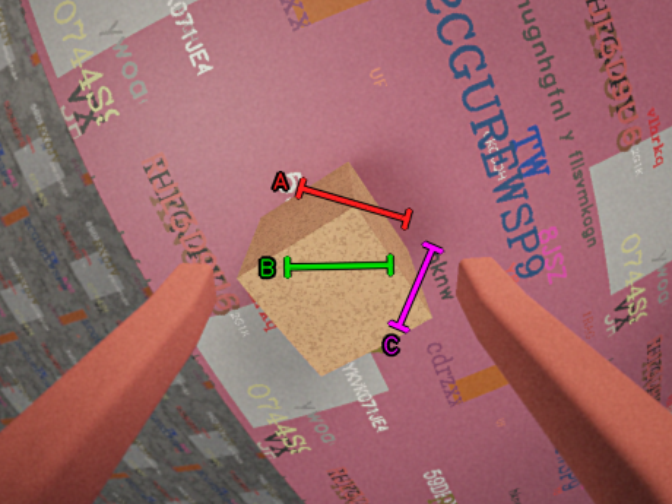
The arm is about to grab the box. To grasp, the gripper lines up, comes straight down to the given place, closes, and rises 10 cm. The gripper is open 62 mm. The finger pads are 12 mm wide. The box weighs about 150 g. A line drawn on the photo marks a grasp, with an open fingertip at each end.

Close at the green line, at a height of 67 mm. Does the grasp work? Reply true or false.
false
